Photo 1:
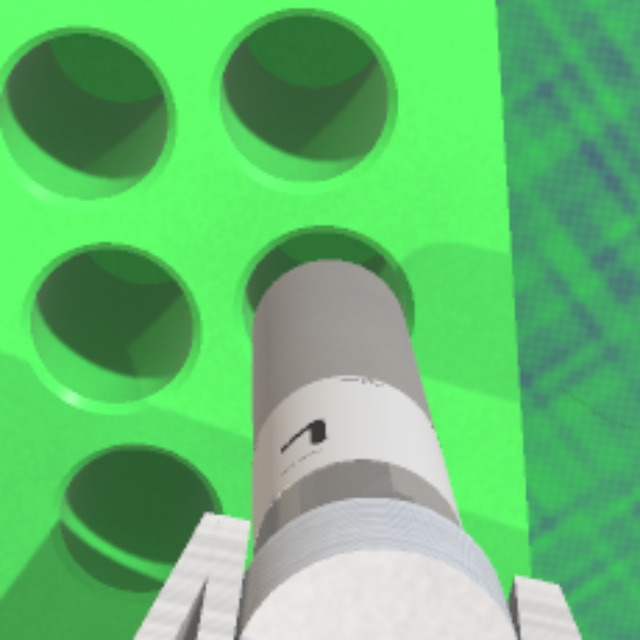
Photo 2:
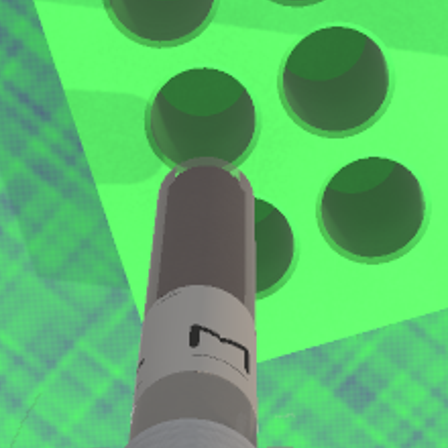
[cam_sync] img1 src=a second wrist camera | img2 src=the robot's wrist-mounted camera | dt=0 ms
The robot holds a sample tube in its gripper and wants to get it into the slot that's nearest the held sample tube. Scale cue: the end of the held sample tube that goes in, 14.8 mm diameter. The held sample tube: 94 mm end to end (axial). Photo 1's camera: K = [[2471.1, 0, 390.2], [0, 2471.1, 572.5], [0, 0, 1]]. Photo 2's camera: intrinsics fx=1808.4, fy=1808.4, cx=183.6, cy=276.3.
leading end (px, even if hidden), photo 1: (328, 333)
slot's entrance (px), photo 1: (323, 313)
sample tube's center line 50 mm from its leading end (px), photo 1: (349, 480)
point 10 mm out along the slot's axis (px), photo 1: (321, 345)
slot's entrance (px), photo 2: (203, 121)
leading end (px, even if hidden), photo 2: (206, 199)
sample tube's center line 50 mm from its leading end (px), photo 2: (198, 349)
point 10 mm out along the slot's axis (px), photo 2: (203, 135)
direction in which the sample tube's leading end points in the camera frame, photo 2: [0.03, -0.42, 0.91]
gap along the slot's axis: 25 mm
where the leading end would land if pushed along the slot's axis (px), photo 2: (205, 159)
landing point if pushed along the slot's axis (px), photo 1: (333, 255)
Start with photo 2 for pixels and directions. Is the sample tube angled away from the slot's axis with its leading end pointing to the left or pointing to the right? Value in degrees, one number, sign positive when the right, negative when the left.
+1
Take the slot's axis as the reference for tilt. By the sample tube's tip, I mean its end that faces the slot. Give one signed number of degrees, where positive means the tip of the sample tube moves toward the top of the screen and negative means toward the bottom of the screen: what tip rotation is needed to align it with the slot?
-7
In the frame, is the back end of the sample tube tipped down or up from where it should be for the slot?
down
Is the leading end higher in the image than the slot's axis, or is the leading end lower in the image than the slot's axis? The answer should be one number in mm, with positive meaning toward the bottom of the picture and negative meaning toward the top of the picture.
+7
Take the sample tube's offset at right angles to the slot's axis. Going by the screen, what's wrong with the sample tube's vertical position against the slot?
It's low
